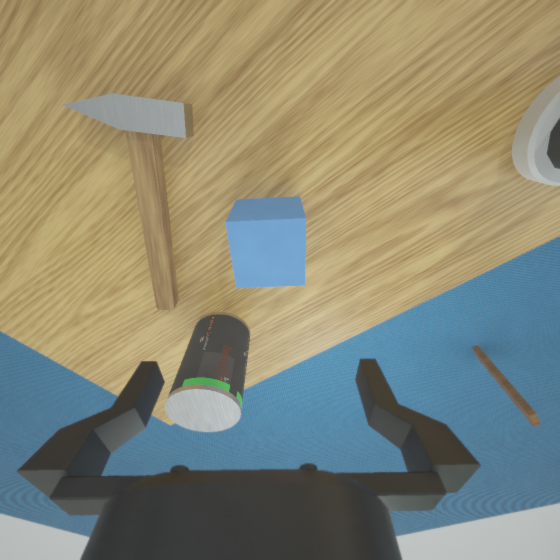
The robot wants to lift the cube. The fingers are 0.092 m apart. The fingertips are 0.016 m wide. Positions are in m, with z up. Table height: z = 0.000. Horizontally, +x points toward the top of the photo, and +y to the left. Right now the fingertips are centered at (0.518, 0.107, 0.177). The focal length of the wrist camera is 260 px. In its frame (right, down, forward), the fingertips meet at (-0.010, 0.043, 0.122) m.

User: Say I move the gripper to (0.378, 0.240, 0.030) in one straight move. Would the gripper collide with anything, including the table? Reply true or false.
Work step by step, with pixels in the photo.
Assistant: Path of the gripper's tip: (259, 370) to (163, 346)
Height above the table: 0.177 m to 0.030 m
After 0.183 m, a finger hits the can at (219, 353).
Answer: true

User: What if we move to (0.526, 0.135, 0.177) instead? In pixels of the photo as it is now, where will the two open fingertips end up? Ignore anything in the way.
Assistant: (92, 359) and (297, 357)

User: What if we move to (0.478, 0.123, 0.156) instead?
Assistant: (162, 386) and (311, 384)
